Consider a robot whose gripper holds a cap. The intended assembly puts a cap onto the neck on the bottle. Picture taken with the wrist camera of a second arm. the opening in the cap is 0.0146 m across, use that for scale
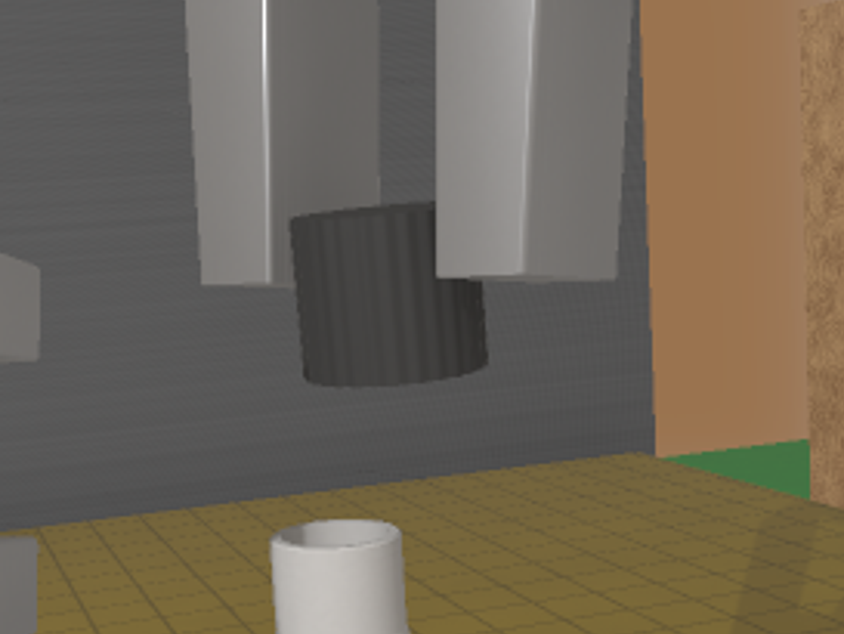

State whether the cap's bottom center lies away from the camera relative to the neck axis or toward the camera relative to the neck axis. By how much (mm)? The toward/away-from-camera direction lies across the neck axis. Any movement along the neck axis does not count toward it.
away, 10.4 mm
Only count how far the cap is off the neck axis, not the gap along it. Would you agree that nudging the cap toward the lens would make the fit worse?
No
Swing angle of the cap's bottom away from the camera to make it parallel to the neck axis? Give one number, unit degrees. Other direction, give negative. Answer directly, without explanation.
-3
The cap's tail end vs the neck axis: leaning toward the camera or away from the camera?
toward
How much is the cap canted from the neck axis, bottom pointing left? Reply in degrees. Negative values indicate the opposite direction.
-1
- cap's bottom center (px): (395, 369)
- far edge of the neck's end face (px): (335, 519)
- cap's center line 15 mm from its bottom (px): (383, 225)
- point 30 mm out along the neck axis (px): (314, 227)
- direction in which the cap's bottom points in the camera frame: [0.10, 0.98, 0.17]
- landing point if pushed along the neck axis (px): (403, 507)
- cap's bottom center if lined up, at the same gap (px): (325, 386)
